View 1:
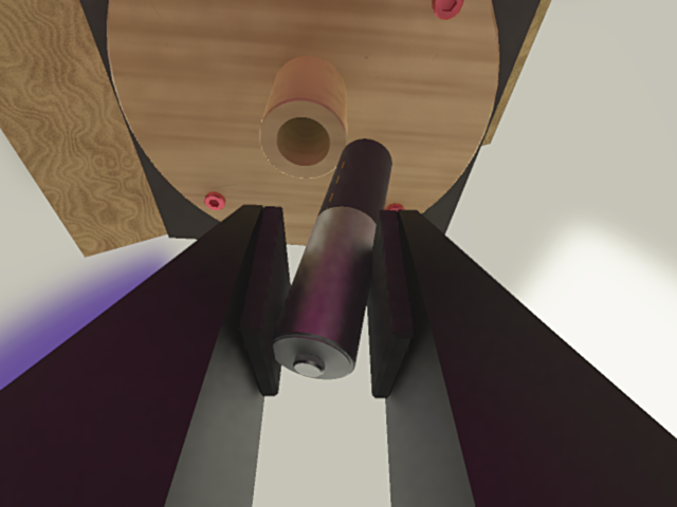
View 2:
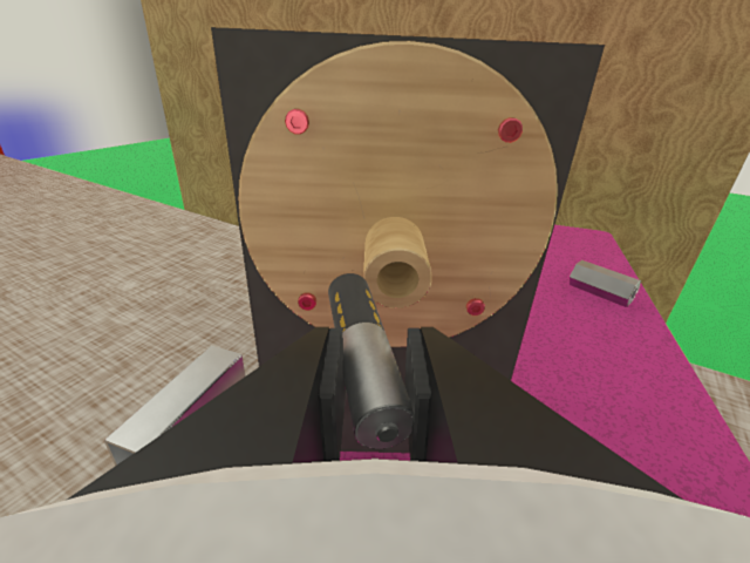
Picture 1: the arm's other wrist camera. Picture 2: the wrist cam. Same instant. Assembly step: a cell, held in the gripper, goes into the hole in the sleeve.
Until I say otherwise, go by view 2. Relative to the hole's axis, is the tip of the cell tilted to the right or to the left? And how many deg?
11° left
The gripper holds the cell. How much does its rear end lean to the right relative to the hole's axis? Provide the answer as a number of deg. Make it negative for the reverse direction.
+11
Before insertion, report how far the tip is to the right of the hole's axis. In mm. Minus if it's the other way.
-13.0
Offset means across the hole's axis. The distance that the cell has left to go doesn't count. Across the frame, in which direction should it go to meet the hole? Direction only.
right
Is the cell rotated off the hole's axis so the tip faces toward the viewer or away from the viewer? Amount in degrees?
0°
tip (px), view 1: [366, 161]
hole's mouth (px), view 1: [303, 142]
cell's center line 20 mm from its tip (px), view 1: [348, 226]
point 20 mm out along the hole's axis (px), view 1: [295, 202]
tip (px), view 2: [348, 290]
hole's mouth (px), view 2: [397, 280]
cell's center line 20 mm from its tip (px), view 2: [361, 338]
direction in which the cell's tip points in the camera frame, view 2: [-0.20, -0.49, 0.85]
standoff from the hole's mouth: 5.9 mm
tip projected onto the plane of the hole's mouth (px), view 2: [349, 279]
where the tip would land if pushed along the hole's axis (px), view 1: [364, 146]
